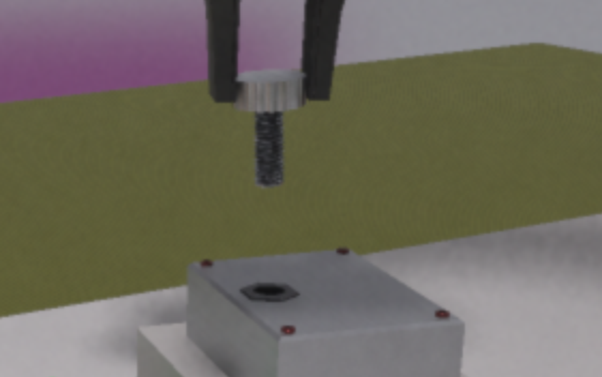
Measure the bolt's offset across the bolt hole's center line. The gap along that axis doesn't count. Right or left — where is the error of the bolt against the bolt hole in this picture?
Left
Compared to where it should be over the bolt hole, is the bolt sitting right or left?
left
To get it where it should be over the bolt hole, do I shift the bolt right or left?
right
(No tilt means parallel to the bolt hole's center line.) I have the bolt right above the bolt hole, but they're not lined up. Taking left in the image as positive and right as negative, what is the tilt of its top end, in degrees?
3°
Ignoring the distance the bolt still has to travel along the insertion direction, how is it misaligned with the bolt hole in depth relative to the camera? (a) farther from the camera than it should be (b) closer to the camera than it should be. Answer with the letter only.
b
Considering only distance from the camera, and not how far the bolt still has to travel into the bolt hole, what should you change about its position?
Move it farther from the camera
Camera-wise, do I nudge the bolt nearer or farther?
farther
